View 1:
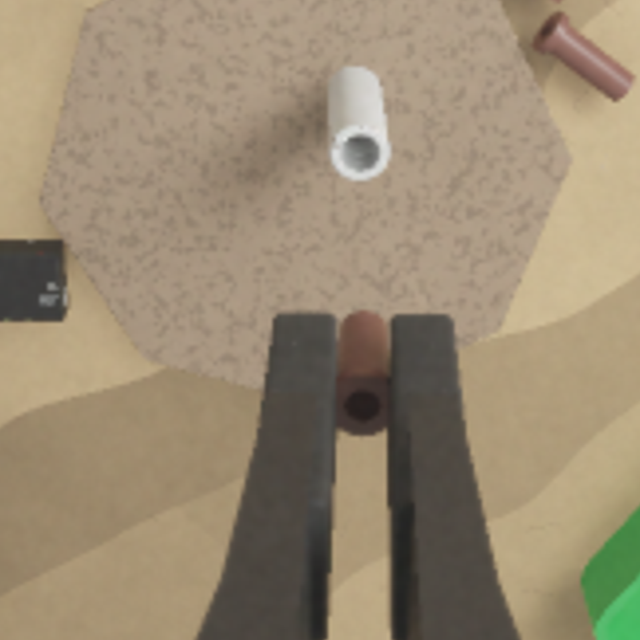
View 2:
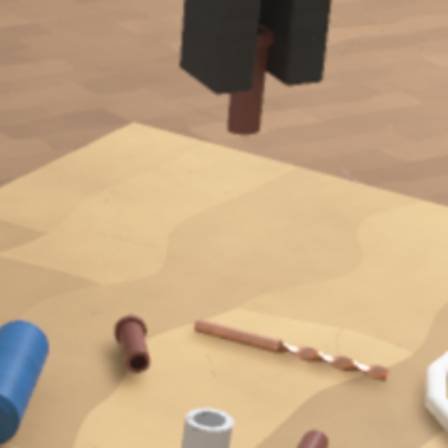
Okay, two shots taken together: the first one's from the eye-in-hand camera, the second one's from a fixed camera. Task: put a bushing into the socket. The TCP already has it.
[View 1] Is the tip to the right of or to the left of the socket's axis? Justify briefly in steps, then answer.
Tip at x=363, y=332, socket at x=359, y=153
Gap along the axis ≈ 68.7 mm
Pushed straight in, it lands at x=350, y=153
Its miss has a component of 9.5 px to the left
Scale that way ≈ 5.45 px/mm
Offset = 9.5 / 5.45 = 1.7 mm
So: Left
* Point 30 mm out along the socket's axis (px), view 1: x=365, y=220
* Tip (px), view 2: x=243, y=129
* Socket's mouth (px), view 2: x=209, y=419
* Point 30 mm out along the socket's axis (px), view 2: x=226, y=298
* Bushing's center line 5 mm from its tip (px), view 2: x=245, y=106
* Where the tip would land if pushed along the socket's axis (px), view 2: x=202, y=419
